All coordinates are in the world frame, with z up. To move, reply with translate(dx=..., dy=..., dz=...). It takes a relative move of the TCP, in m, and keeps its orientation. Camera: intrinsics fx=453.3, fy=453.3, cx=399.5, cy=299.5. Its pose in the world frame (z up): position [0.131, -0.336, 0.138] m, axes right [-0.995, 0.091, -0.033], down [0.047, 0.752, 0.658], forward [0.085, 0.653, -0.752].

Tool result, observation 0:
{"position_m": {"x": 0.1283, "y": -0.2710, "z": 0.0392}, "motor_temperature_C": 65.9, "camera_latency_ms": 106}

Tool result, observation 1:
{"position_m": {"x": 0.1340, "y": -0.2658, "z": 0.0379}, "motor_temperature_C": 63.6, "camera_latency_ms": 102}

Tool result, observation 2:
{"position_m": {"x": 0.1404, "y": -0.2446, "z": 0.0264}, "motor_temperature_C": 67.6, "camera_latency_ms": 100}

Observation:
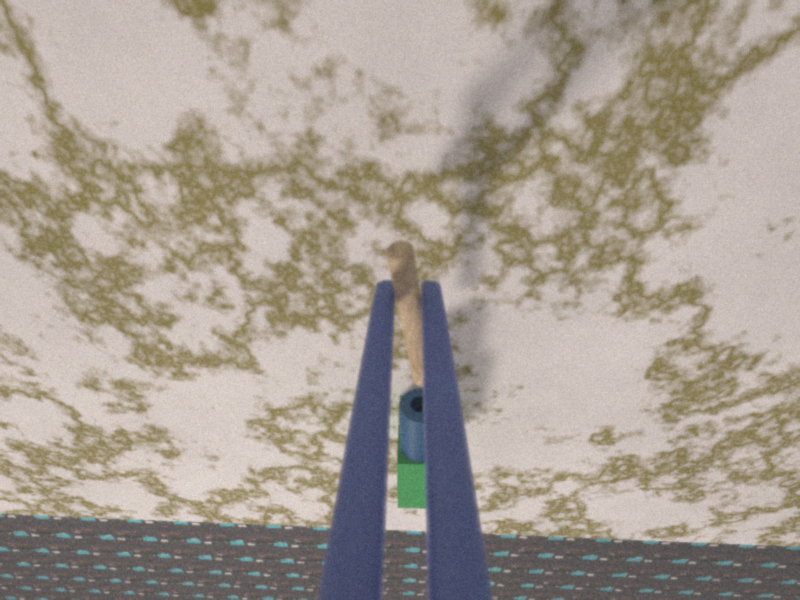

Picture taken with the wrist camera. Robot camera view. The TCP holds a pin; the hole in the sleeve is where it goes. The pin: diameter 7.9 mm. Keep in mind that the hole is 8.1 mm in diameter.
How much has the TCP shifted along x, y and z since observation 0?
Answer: {"x": 0.0121, "y": 0.0264, "z": -0.0128}

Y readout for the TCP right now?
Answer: -0.2446 m

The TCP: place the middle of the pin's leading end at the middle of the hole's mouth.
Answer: translate(dx=0.0023, dy=0.0155, dz=0.0003)
